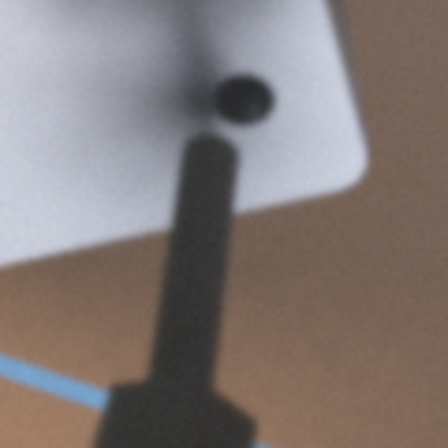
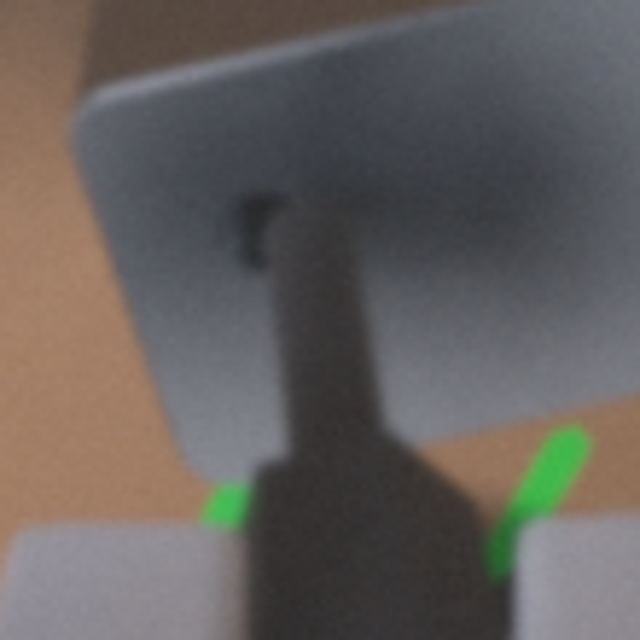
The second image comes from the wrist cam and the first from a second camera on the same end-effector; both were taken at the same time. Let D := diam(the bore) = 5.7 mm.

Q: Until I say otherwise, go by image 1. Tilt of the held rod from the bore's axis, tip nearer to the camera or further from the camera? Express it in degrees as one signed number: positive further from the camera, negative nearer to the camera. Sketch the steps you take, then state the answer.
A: Tip at (210, 155)
30 mm back along its center line: (174, 431)
If it were straight, that would be at (212, 396)
The difference has a component of 36.9 px further from the camera
At about 10.62 px/mm, that's 36.9 / 10.62 = 3.5 mm
Its rear end leans asin(3.5 / 30) = 7° that way, so its tip points nearer to the camera
Answer: -7
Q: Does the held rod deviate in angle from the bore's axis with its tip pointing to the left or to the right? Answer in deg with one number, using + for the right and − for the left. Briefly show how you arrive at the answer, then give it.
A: Tip at (210, 155)
30 mm back along its center line: (174, 431)
If it were straight, that would be at (212, 396)
The difference has a component of 40.1 px to the left
At about 13.72 px/mm, that's 40.1 / 13.72 = 2.9 mm
Its rear end leans asin(2.9 / 30) = 6° that way, so its tip points to the right
Answer: 6
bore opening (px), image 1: (243, 100)
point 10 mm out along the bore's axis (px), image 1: (246, 166)
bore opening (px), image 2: (263, 233)
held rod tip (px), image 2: (310, 237)
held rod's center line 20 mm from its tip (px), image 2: (335, 426)
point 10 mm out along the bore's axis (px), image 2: (255, 338)
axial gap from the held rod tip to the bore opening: 4.4 mm
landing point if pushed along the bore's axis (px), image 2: (312, 193)
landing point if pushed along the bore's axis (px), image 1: (210, 127)
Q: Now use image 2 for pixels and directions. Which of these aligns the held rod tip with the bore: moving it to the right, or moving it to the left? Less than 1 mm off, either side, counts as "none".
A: left
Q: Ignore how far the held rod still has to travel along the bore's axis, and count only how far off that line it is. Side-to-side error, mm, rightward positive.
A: 2.8 mm
